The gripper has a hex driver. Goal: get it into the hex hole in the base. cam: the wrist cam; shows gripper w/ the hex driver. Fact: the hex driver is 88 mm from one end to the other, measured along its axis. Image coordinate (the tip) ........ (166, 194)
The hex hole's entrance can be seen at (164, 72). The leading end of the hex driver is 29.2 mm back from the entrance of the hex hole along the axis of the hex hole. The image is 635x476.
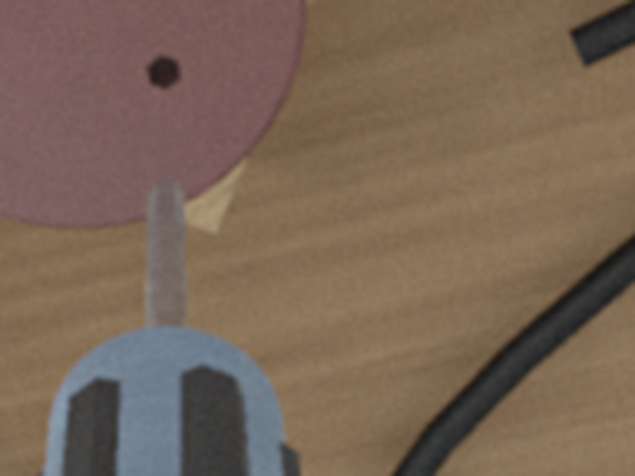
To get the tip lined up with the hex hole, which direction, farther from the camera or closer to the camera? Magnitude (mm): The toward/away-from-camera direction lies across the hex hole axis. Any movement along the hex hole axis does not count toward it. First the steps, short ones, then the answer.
Tip at (166, 194), hex hole at (164, 72)
Gap along the axis ≈ 29.2 mm
Pushed straight in, it lands at (158, 82)
Its miss has a component of 10.0 px farther from the camera
Scale that way ≈ 10.19 px/mm
Offset = 10.0 / 10.19 = 1.0 mm
=> closer, 1.0 mm
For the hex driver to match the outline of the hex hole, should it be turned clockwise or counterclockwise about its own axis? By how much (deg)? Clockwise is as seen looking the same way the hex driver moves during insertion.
clockwise, 20°
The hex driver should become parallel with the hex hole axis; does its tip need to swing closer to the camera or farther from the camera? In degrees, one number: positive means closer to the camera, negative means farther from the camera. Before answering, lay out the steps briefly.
If it were straight, the hex driver would be seen about 21° from end-on
It's seen about 20° from end-on
Its rear end leans 21 - 20 = 1° closer to the camera, so its tip points farther from the camera
=> 1
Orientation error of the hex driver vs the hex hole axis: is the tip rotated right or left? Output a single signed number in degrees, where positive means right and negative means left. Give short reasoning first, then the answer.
Tip at (166, 194)
30 mm back along its center line: (166, 341)
If it were straight, that would be at (176, 347)
The difference has a component of 9.4 px left
At about 14.05 px/mm, that's 9.4 / 14.05 = 0.7 mm
Its rear end leans asin(0.7 / 30) = 1° that way, so its tip points right
=> 1
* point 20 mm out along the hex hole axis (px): (169, 144)
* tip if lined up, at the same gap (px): (172, 182)
